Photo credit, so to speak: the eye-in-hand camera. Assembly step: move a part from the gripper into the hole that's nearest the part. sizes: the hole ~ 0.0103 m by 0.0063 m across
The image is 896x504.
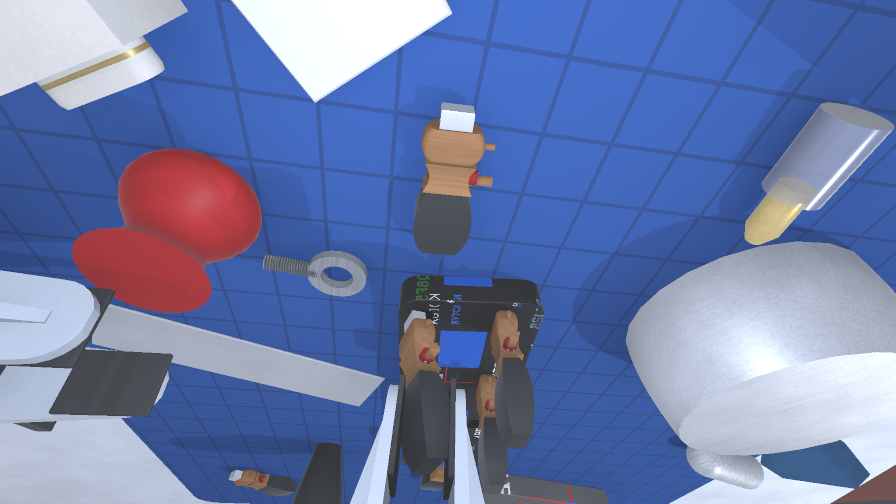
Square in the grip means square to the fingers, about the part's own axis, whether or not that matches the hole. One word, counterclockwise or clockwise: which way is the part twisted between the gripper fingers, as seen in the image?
clockwise

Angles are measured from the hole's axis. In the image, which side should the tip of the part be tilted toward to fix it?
Right

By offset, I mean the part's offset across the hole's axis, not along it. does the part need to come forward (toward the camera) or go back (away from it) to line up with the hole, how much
back, 6.6 mm

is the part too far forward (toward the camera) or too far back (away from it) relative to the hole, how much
too far forward, 6.6 mm

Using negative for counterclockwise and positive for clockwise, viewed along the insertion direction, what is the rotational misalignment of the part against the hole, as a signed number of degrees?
+20°

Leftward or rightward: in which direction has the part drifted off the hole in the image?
Leftward

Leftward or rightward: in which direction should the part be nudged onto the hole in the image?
Rightward
